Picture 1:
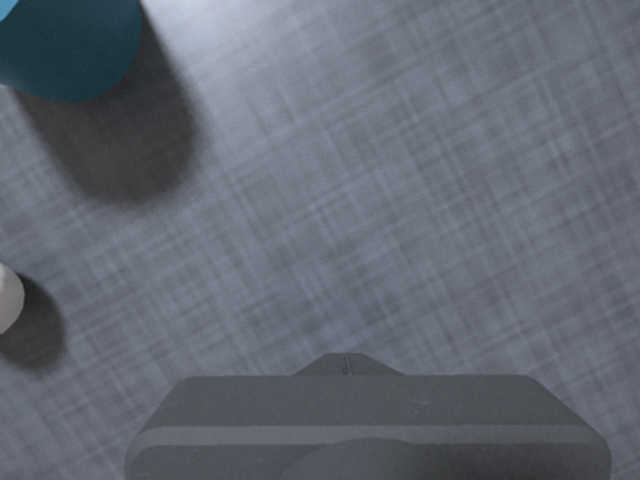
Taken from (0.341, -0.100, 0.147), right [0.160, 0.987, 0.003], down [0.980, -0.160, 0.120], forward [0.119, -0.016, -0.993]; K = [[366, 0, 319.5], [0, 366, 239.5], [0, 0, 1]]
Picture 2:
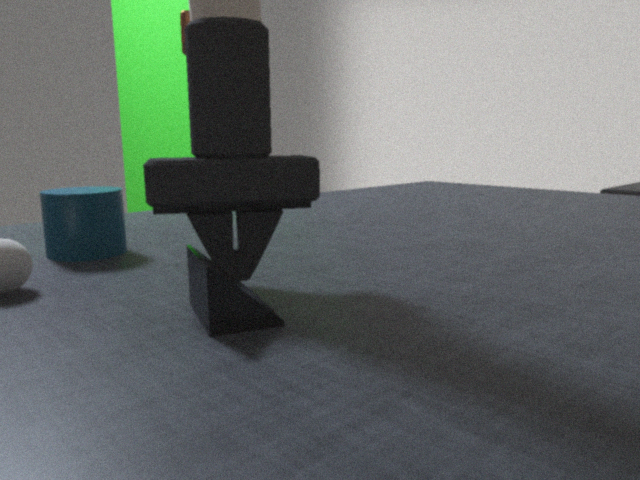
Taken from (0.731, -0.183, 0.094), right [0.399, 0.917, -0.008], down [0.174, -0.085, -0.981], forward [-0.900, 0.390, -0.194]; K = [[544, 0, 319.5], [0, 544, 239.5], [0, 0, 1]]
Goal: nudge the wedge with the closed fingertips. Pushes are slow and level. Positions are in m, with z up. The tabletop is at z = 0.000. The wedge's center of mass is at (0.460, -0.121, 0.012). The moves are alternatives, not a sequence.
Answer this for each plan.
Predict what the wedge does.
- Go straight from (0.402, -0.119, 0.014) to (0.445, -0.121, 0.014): It slides along with almost no turn.
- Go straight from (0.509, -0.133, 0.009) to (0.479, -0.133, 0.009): It slides, and turns clockwise by about 15° (seen from above).
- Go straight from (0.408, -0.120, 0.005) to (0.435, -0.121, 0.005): It slides along with almost no turn.
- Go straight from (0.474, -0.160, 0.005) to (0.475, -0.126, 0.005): It slides, and turns counterclockwise by about 45° (seen from above).
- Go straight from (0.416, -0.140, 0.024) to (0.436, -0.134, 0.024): It slides along with almost no turn.
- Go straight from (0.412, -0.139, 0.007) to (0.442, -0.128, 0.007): It slides along with almost no turn.
